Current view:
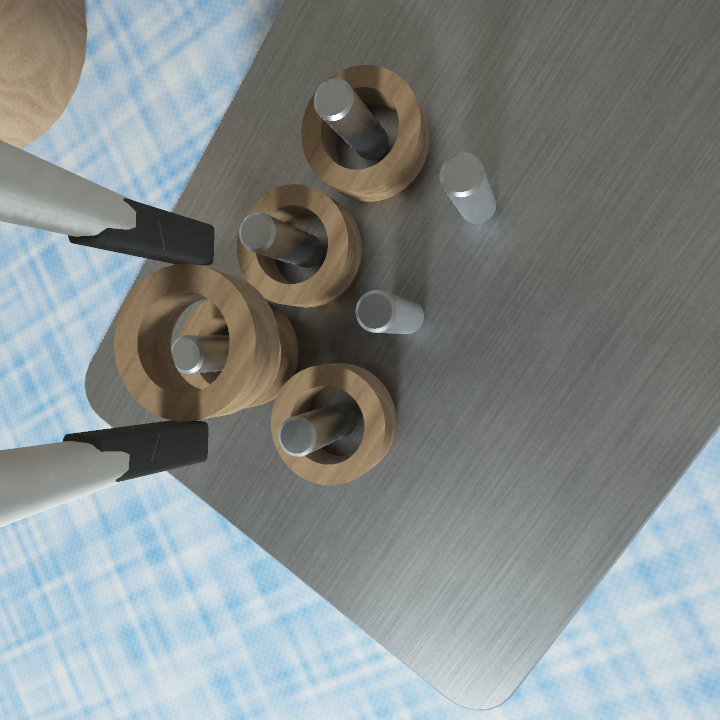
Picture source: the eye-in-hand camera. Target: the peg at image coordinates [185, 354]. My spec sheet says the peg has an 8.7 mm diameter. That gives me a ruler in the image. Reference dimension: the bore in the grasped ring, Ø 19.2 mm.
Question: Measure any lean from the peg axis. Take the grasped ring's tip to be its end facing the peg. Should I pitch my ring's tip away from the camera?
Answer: No.
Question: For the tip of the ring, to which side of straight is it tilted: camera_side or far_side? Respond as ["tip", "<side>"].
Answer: ["tip", "far_side"]
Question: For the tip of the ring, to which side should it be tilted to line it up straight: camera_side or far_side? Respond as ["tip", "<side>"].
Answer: ["tip", "camera_side"]
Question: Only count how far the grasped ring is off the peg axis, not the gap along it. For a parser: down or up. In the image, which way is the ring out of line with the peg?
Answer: up
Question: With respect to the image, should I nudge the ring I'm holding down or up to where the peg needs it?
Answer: down
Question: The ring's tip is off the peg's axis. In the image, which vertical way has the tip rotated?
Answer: Down
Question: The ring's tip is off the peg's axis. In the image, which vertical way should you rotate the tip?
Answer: Up
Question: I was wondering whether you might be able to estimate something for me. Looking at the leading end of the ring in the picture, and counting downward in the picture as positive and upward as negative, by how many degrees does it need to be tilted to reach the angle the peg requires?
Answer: -1.9°
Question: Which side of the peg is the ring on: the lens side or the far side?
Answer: the lens side
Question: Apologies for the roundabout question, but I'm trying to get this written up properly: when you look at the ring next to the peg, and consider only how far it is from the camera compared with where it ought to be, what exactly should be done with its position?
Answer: Move it farther from the camera
